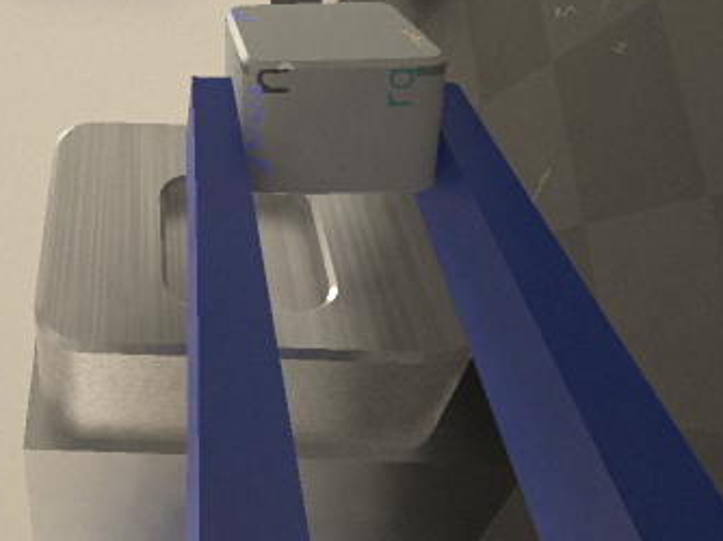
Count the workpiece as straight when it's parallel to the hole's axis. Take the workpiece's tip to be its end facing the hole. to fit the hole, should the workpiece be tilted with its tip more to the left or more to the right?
left

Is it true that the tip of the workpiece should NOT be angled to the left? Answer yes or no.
no

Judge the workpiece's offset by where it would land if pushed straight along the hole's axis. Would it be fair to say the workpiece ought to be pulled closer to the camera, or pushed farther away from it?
pushed

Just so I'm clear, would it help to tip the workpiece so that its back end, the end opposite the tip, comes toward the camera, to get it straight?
Yes

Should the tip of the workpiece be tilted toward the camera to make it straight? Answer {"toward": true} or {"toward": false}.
{"toward": false}

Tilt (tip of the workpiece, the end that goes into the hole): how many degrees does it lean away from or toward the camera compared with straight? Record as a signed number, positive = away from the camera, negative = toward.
-16°

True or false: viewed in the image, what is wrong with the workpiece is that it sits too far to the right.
True
